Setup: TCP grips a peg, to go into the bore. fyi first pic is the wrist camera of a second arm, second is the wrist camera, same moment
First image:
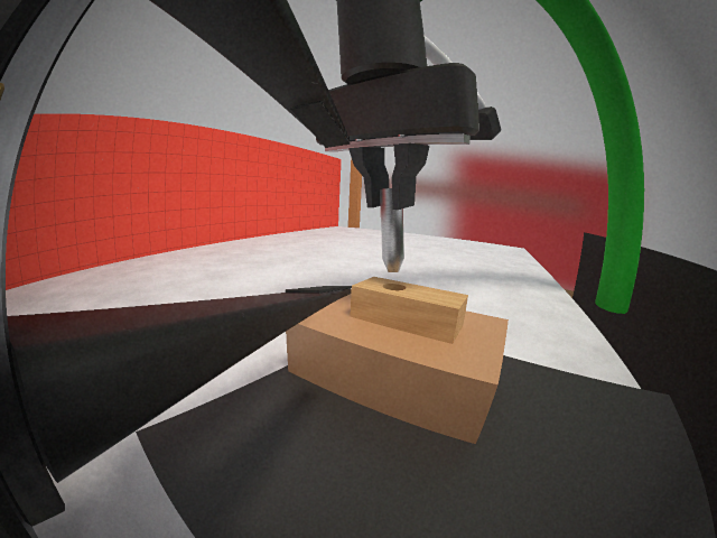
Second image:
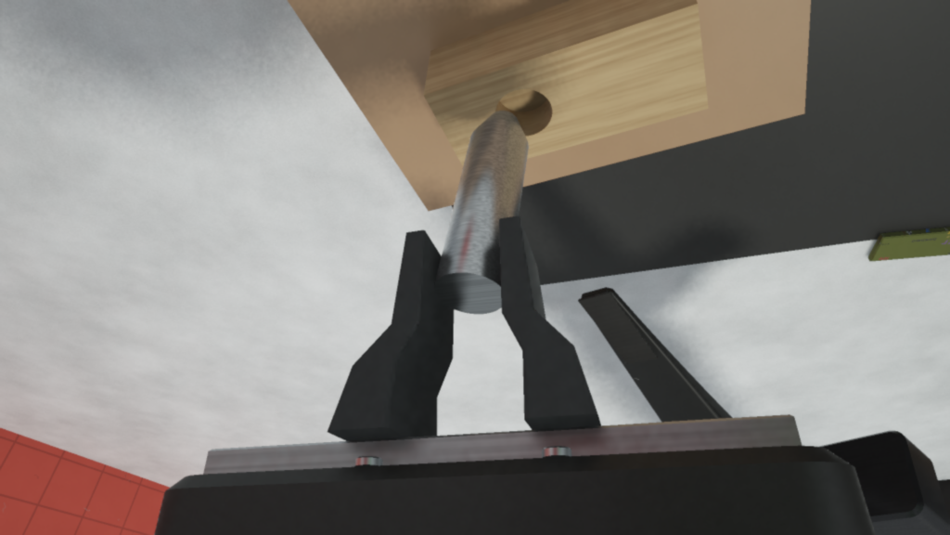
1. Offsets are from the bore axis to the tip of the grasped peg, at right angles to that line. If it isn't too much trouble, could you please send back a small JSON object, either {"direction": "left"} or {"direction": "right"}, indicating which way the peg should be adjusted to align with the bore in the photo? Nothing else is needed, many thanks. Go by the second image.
{"direction": "right"}

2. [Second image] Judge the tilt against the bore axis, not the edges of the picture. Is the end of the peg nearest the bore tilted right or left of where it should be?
right

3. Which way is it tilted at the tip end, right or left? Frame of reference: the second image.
right

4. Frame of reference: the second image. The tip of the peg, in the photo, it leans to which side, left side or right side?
right

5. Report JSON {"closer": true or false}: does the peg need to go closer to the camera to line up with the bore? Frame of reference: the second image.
{"closer": false}

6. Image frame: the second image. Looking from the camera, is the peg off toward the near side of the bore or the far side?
Near side

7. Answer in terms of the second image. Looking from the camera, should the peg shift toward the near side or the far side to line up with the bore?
Far side
